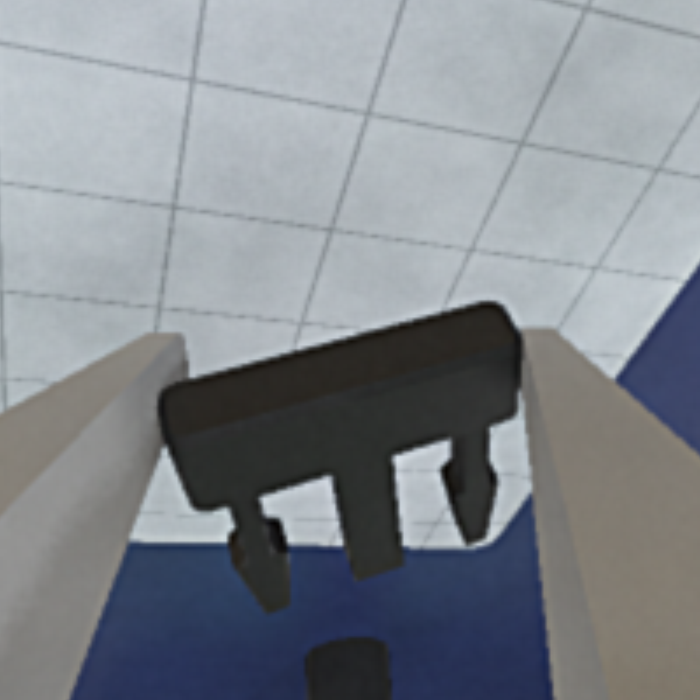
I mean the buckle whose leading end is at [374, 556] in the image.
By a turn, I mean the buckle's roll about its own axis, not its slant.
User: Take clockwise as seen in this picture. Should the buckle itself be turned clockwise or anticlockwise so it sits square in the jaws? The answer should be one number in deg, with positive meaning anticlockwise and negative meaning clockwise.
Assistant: -19

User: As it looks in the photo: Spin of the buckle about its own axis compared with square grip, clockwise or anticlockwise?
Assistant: anticlockwise

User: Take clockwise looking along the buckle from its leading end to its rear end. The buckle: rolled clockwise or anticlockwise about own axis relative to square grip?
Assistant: clockwise
